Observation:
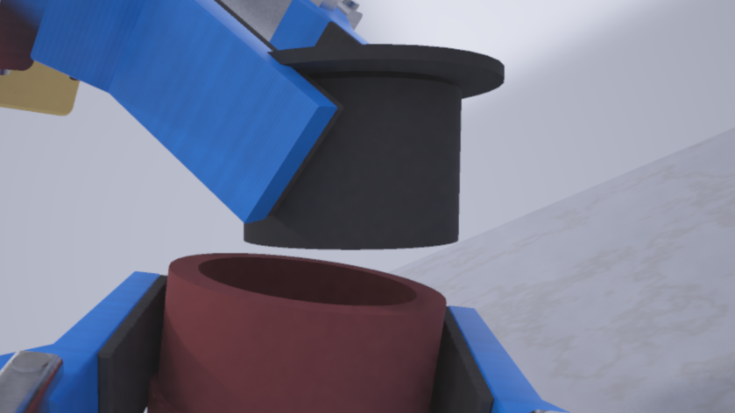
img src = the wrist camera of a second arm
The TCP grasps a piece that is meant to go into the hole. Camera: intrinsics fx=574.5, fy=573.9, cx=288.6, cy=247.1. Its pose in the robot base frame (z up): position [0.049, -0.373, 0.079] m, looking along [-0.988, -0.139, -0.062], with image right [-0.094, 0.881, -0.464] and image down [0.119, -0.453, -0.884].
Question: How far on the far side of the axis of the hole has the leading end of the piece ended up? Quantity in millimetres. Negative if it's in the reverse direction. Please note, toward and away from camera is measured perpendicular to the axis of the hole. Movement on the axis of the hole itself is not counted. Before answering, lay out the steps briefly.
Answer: Leading end at (349, 238), hole at (307, 277)
Gap along the axis ≈ 9.1 mm
Pushed straight in, it lands at (342, 285)
Its miss has a component of 3.0 px towards the camera
Scale that way ≈ 0.94 px/mm
Offset = 3.0 / 0.94 = 3.2 mm
So: -3.2

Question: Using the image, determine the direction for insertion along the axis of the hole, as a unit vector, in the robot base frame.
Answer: [0.00, -0.57, -0.82]

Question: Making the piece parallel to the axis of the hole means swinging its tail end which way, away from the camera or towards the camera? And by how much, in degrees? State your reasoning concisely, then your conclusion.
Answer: Leading end at (349, 238)
20 mm back along its center line: (349, 130)
If it were straight, that would be at (363, 130)
The difference has a component of 0.1 px away from the camera
At about 0.48 px/mm, that's 0.1 / 0.48 = 0.2 mm
Its tail end leans asin(0.2 / 20) = 1° that way, so its leading end points towards the camera
So: towards, 1 degree

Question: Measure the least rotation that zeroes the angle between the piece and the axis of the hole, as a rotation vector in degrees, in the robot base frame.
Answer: [-8, 1, 0]

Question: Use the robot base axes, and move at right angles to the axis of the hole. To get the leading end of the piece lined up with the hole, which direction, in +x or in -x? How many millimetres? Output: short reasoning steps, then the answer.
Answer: Move right ≈ -7.0 mm, along [-0.01, 0.82, -0.57]
Move away from the camera ≈ 3.2 mm, along [-1.00, -0.01, 0.01]
x: -7.0 × -0.01 + 3.2 × -1.0 = -3.1 mm
So: -x, 3.1 mm

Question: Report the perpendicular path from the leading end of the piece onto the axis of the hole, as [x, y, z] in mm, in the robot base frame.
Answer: [-3.1, -5.7, 4.0]

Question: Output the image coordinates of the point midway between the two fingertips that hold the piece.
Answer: (368, 158)

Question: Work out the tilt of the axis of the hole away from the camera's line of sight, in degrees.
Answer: 80 degrees

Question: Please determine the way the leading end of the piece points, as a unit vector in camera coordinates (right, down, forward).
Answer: [0.01, 0.99, 0.11]

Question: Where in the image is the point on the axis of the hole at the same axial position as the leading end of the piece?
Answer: (313, 232)

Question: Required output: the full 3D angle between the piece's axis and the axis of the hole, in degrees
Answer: 8 degrees
